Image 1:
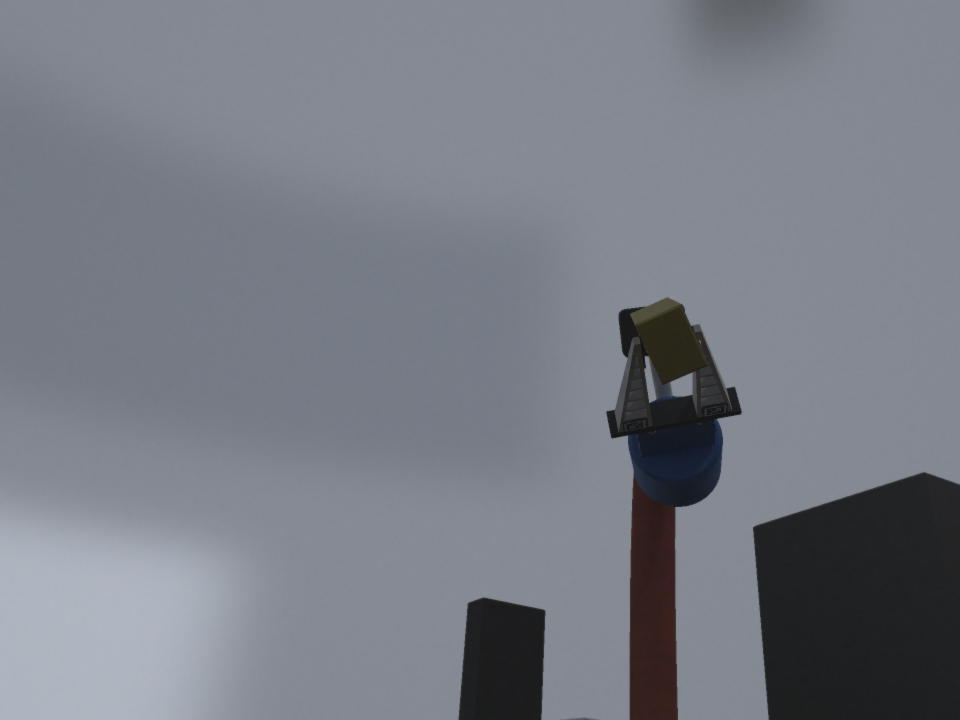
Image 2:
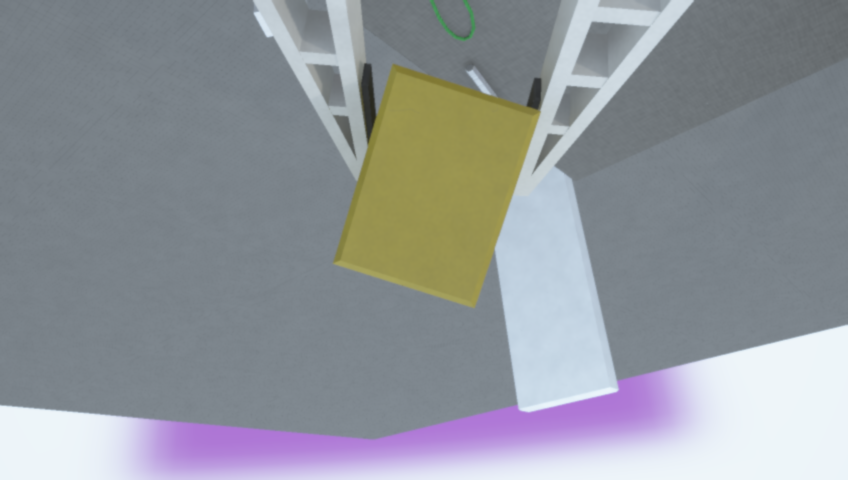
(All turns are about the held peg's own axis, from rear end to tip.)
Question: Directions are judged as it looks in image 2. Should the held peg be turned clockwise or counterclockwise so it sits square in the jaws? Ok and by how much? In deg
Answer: Counterclockwise, 13°
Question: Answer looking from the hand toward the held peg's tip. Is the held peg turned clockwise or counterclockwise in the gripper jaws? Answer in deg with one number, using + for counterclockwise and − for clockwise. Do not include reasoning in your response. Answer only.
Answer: -13
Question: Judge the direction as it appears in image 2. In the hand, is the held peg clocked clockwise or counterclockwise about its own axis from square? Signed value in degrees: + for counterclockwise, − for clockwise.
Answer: -13
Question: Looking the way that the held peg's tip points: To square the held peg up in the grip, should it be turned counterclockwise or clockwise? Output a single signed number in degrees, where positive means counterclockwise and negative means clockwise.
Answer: 13
